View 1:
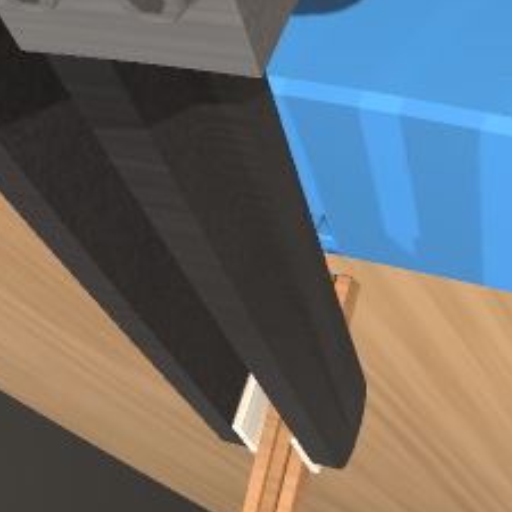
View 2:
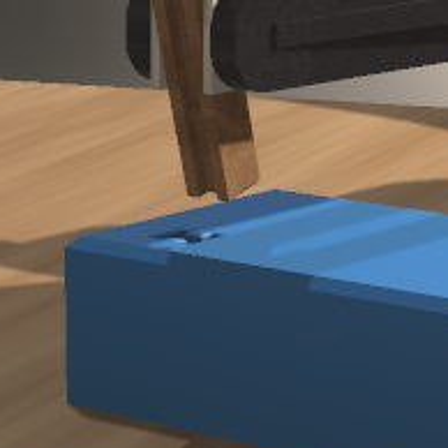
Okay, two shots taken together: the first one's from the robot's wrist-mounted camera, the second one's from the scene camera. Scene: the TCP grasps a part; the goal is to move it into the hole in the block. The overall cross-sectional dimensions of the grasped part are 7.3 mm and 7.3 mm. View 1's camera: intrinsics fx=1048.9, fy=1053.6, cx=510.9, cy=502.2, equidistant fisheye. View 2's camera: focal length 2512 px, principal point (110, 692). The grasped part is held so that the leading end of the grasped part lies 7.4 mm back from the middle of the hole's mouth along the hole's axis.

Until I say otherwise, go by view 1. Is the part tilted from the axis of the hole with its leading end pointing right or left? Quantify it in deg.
4° left
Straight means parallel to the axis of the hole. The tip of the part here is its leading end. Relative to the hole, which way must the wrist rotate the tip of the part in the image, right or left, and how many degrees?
Right, 4 degrees
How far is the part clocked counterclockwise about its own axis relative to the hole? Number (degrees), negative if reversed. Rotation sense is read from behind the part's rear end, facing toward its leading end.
0
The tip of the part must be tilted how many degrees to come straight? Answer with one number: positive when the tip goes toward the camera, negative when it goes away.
-15°
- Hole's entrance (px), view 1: (305, 223)
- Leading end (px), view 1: (334, 275)
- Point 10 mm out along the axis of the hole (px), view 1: (284, 279)
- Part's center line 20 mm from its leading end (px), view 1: (300, 401)
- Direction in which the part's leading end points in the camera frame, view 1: [0.25, -0.97, -0.03]
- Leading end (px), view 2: (224, 189)
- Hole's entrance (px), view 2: (186, 235)
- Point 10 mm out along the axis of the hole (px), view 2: (186, 164)
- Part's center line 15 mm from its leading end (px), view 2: (206, 85)
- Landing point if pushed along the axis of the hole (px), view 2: (223, 243)
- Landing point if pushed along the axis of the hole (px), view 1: (348, 233)
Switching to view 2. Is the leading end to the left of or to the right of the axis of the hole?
Right
